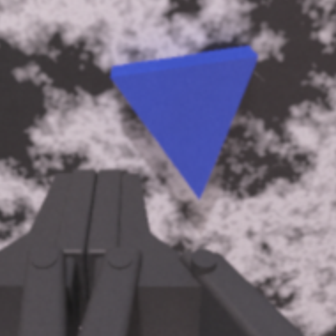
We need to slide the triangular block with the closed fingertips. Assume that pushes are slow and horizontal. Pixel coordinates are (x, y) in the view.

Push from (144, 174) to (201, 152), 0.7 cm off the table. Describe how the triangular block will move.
It slides, and turns counterclockwise by about 35° (seen from above).
